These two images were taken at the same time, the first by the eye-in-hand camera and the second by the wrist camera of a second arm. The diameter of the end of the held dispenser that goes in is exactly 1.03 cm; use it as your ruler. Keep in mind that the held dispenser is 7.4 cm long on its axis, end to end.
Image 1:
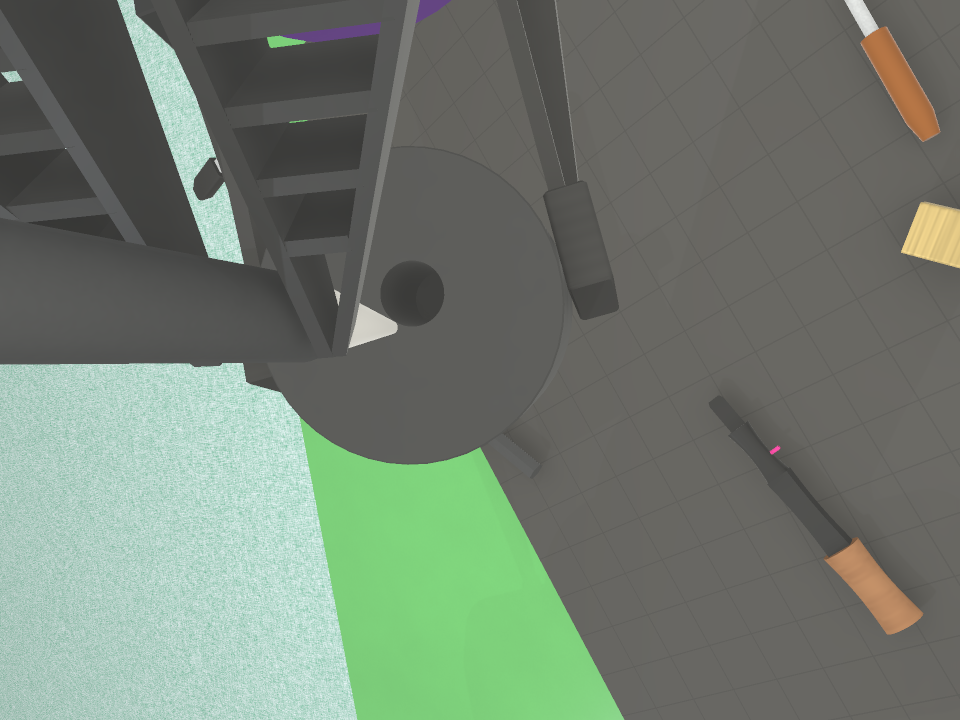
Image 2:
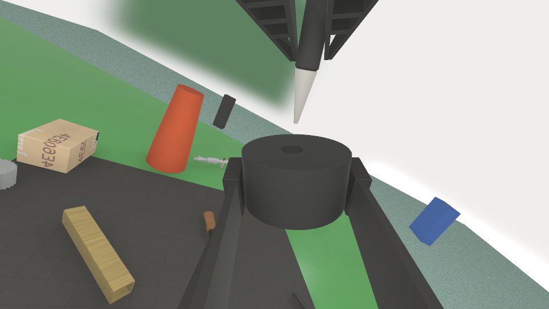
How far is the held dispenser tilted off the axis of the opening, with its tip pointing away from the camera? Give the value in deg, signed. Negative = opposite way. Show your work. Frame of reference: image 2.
If it were straight, the held dispenser would be seen about 78° from end-on
It's seen about 74° from end-on
Its rear end leans 78 - 74 = 4° towards the camera, so its tip points away from the camera
=> 4
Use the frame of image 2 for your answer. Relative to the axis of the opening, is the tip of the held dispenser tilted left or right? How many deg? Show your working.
Tip at (295, 123)
30 mm back along its center line: (308, 58)
If it were straight, that would be at (298, 57)
The difference has a component of 10.3 px right
At about 2.25 px/mm, that's 10.3 / 2.25 = 4.6 mm
Its rear end leans asin(4.6 / 30) = 9° that way, so its tip points left
=> 9° left
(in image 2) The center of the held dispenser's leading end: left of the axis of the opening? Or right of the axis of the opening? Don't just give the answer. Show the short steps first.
Tip at (295, 123), opening at (292, 149)
Gap along the axis ≈ 12.0 mm
Pushed straight in, it lands at (294, 145)
Its miss has a component of 2.5 px right
Scale that way ≈ 1.94 px/mm
Offset = 2.5 / 1.94 = 1.3 mm
=> Right
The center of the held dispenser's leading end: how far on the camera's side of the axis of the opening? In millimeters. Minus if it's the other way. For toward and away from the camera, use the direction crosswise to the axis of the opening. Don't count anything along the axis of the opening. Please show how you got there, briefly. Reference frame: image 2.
Image 2: tip at (295, 123), opening at (292, 149)
Image 1: tip at (391, 327), opening at (412, 293)
Let g be the gap along the axis, d the offset away from image 2's camera, and s the offset to the right in image 2
s ≈ 1.3 mm
In image 2 it looks 13.2 mm out along the axis: 0.94 g + 0.33 d = 13.2
In image 1 it looks 5.8 mm across the axis (down is positive): 0.94 d + 0.35 s = 5.8
Solving: g = 12.0 mm, d = 5.7 mm
=> -5.7
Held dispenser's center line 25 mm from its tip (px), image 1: (306, 319)
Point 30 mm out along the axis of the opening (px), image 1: (355, 283)
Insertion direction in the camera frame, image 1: [0.16, -0.05, 0.99]
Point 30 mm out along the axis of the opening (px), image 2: (294, 86)
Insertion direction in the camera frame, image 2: [0.00, 0.92, 0.38]
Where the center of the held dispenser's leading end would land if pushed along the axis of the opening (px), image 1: (411, 327)
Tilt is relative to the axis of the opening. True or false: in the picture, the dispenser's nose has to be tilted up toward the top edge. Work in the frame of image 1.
True
